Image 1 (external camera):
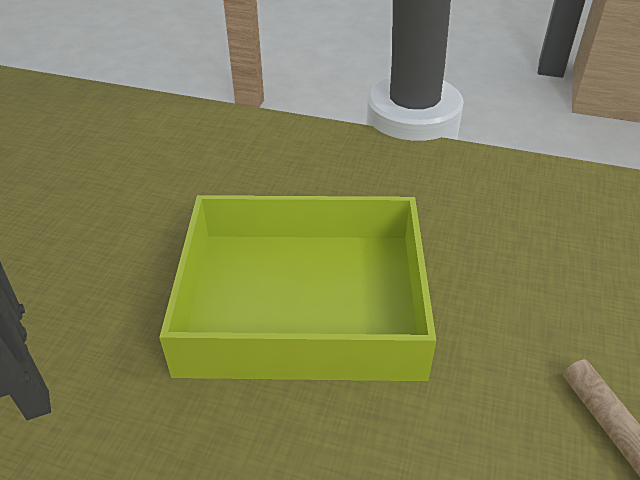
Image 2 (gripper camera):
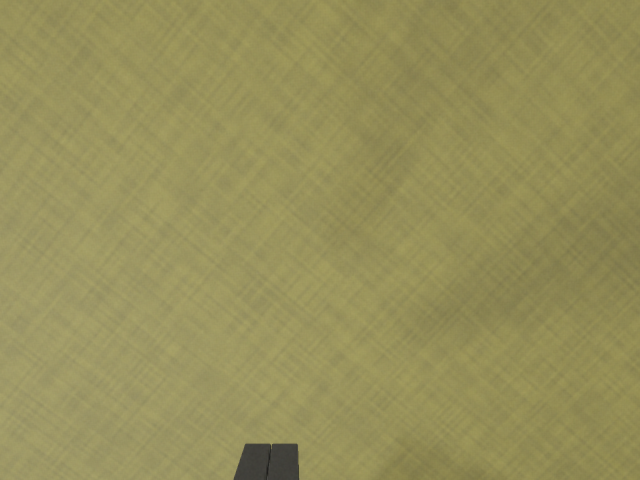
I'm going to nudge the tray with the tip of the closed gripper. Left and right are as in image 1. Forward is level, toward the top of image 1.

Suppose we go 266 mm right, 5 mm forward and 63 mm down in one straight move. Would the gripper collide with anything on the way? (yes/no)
yes
